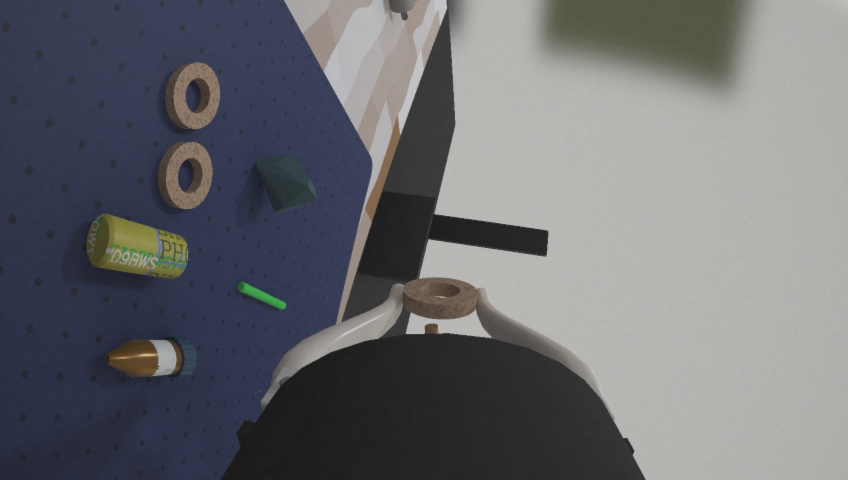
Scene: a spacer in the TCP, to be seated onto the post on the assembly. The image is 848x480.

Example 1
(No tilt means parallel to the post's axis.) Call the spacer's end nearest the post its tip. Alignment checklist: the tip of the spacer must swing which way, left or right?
right
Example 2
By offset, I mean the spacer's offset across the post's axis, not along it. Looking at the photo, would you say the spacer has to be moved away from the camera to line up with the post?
Yes
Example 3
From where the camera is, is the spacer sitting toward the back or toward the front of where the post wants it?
front
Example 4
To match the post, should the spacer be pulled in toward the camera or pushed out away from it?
Pushed out
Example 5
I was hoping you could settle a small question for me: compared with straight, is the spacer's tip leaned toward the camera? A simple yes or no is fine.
No
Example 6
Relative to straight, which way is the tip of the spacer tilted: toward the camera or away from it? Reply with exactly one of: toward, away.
away
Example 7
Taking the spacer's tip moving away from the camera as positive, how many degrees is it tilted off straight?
3.1°
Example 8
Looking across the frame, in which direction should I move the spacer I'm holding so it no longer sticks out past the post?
To the left.
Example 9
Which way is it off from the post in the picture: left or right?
Right
